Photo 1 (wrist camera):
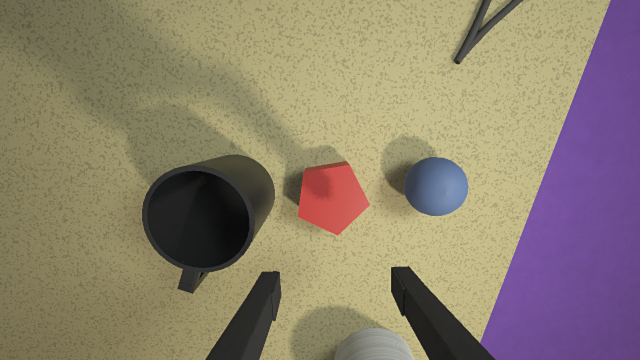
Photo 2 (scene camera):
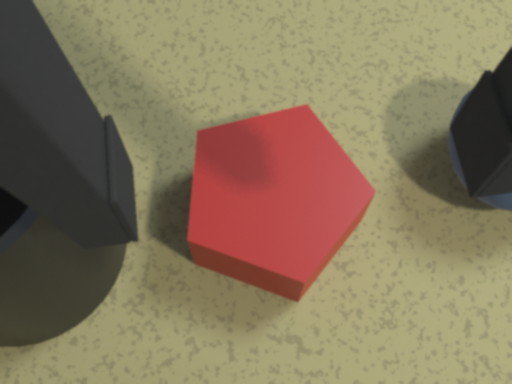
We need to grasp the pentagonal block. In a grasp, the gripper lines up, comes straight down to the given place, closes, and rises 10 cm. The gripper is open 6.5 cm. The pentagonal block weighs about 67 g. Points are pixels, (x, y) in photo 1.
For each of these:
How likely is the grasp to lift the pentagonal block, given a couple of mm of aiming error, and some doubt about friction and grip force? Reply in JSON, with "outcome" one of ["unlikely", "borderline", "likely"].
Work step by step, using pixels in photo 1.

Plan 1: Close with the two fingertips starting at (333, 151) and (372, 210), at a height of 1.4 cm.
Way in: clear.
The fingers overlap it by 1.4 cm from their tips.
Width at the pads: 4.6 cm
Once gripped, the pads press on it about 20° from head-on.
Weight: about 67 g
Center of mass: (331, 195), 2.3 cm horizontally from the middle of where it's gripped
The pads can hold that.
Answer: {"outcome": "likely"}
